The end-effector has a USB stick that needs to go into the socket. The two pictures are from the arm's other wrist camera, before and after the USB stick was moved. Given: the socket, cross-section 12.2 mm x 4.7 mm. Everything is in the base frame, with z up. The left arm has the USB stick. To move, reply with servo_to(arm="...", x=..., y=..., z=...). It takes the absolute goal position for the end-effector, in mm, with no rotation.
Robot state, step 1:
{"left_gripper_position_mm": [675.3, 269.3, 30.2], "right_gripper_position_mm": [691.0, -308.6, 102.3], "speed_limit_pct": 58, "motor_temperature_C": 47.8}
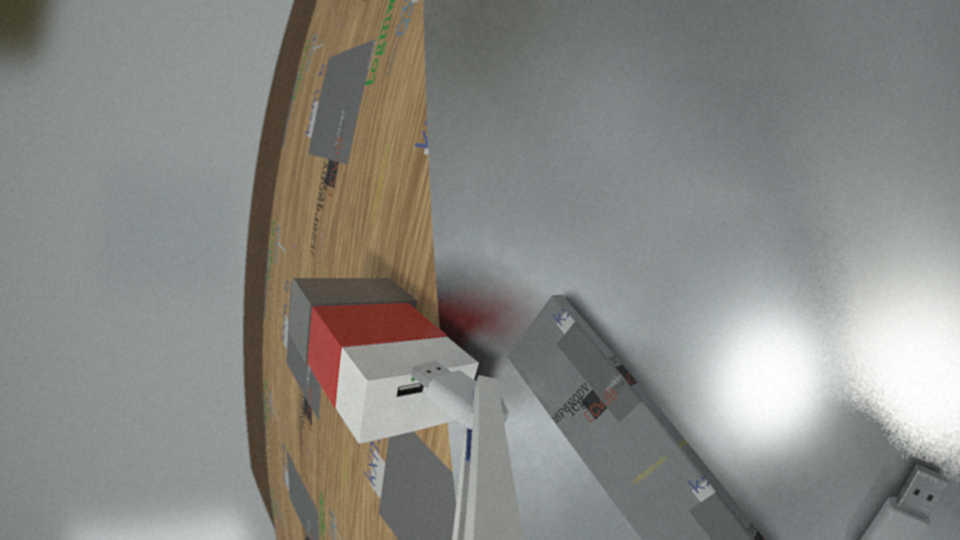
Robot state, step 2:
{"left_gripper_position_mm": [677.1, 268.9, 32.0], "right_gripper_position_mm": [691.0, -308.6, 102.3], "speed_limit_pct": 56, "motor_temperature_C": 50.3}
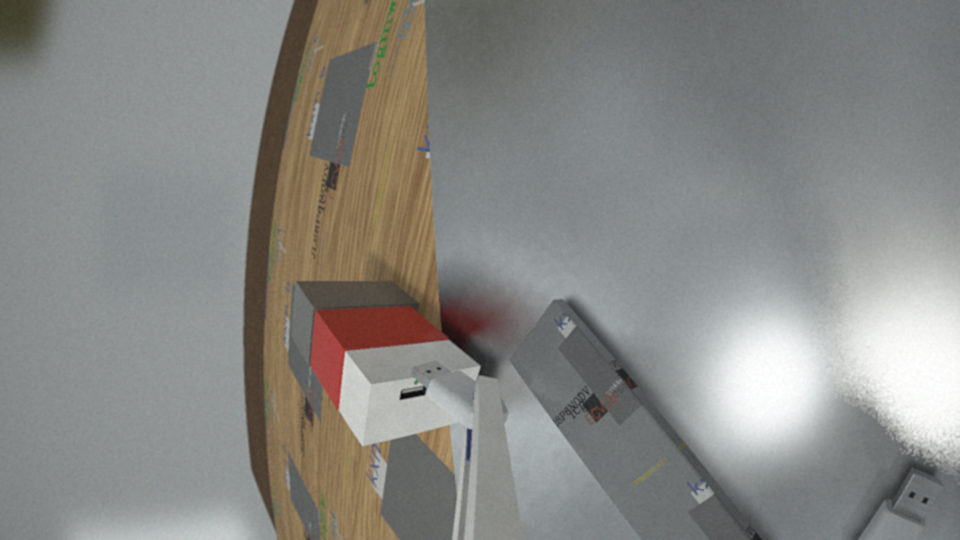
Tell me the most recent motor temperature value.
50.3 C
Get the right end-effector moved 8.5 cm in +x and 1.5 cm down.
servo_to(arm="right", x=776.0, y=-308.6, z=87.3)
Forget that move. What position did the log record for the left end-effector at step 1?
[675.3, 269.3, 30.2]
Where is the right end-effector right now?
[691.0, -308.6, 102.3]
